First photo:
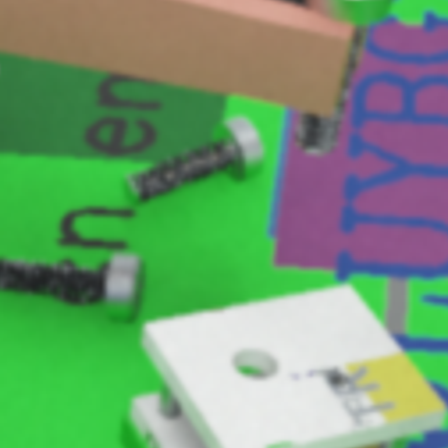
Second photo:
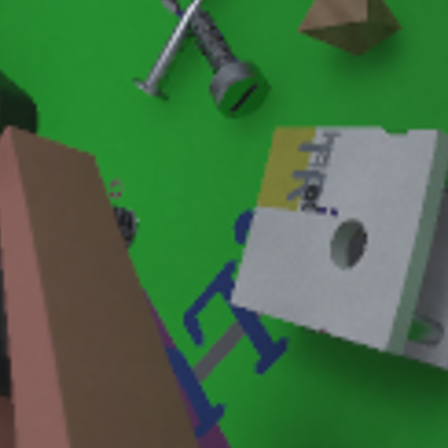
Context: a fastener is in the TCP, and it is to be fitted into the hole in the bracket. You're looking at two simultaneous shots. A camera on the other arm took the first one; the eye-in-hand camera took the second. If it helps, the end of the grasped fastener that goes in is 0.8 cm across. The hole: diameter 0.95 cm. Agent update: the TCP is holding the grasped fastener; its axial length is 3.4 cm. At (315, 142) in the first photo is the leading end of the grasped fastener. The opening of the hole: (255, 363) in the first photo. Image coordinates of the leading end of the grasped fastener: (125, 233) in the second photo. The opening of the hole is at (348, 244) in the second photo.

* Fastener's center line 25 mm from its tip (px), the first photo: (343, 17)
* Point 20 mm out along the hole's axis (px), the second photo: (272, 215)
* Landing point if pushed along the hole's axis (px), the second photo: (301, 289)
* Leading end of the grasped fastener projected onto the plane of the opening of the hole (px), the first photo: (274, 323)
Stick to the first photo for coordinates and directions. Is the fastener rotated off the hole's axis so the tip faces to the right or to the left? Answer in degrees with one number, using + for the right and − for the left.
0
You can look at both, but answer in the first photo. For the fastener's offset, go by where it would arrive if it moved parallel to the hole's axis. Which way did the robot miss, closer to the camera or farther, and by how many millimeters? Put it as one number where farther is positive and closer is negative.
+14 mm
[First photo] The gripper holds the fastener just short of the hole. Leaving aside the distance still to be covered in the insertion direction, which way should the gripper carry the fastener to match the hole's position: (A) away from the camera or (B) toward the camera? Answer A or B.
B
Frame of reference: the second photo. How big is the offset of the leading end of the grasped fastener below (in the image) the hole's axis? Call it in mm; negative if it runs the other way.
11
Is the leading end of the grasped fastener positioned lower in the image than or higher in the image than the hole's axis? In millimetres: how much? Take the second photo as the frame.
Lower, 11 mm
